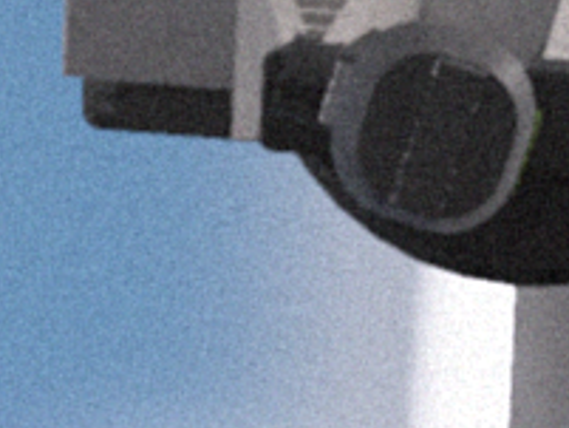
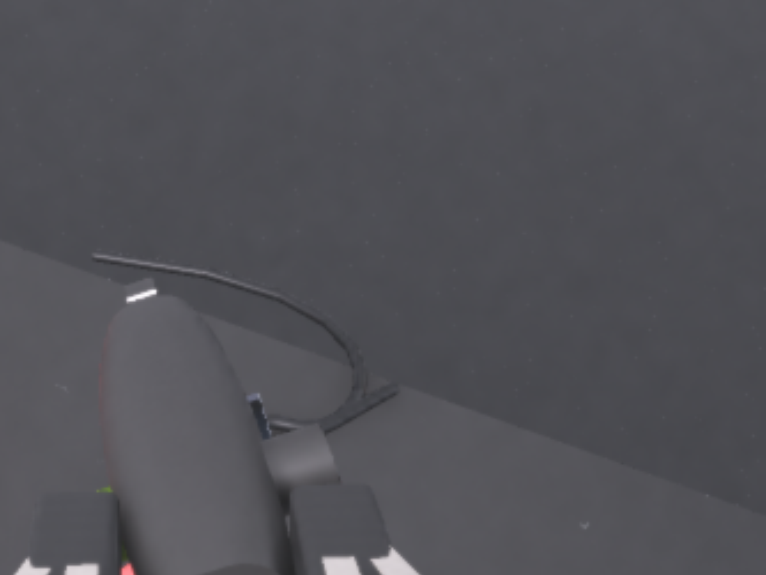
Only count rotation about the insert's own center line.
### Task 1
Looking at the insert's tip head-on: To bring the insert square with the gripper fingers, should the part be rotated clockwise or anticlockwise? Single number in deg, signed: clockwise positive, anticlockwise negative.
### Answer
-14.2
